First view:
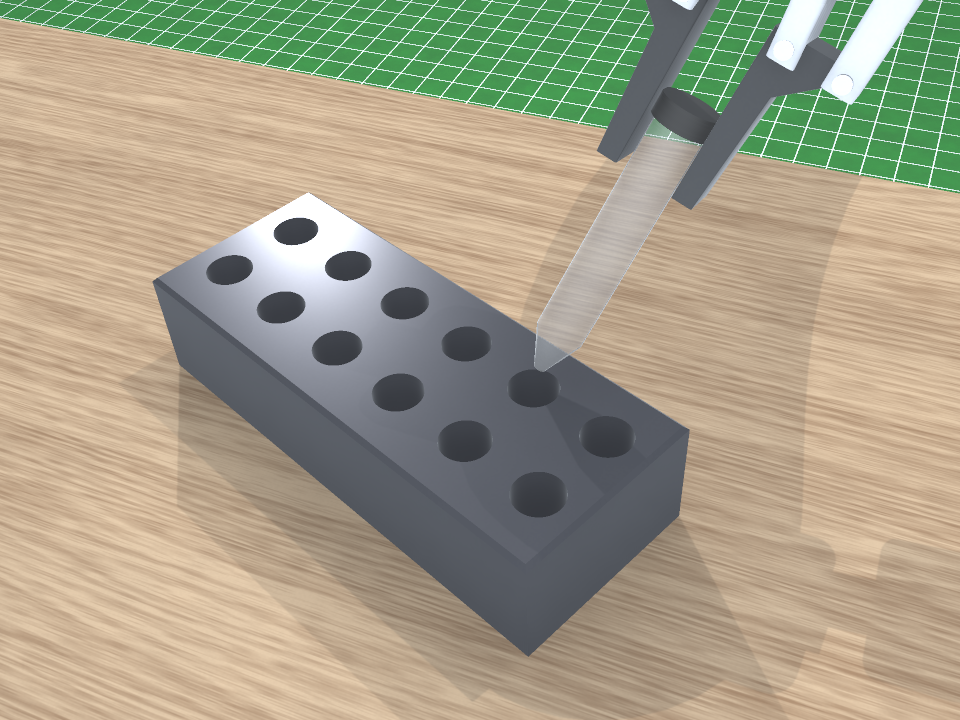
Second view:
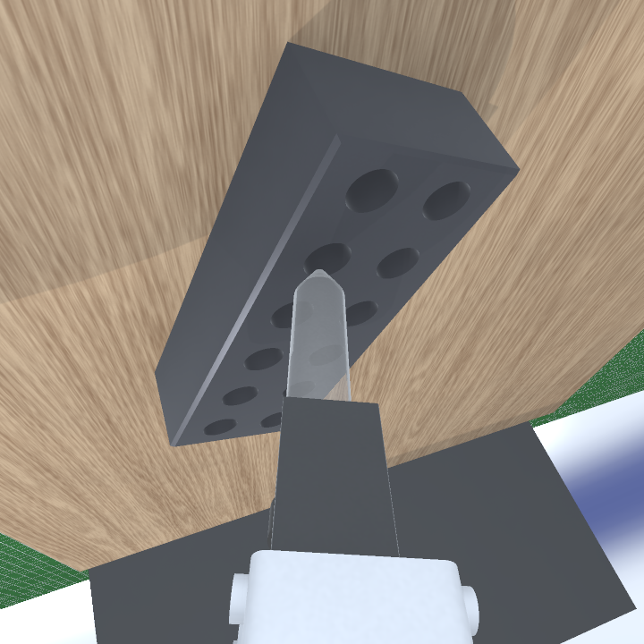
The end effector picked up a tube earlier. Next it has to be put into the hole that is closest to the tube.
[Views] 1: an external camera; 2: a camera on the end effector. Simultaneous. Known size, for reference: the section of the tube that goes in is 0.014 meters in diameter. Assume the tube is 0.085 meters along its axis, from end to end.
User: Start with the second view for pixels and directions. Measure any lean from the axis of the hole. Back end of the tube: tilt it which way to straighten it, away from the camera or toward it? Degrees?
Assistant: Away from the camera, 27°
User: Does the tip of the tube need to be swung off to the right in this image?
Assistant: No.
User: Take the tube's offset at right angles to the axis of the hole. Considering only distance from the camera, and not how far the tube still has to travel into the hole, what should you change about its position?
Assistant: Move it farther from the camera
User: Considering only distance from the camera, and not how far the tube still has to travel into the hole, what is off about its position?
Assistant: It is too close to the camera
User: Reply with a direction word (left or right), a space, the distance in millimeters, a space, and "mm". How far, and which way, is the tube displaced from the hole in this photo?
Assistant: left 3.8 mm
